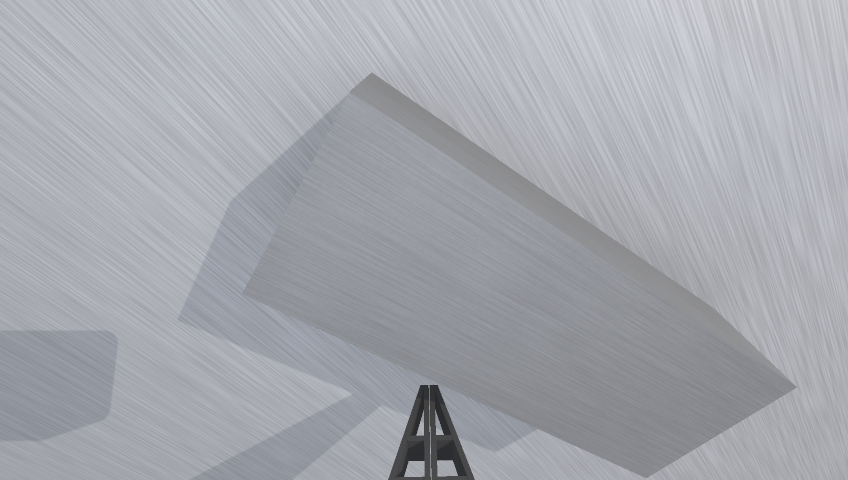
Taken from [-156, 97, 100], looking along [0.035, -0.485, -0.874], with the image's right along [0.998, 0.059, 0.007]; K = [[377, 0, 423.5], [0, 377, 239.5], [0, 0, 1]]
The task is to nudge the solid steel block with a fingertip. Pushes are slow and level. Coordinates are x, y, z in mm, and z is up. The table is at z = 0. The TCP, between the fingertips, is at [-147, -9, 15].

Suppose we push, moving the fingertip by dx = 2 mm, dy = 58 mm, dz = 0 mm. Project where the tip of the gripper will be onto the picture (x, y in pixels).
[451, 245]

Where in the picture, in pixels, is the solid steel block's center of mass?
[527, 302]

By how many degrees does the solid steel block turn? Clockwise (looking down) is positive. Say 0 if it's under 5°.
28
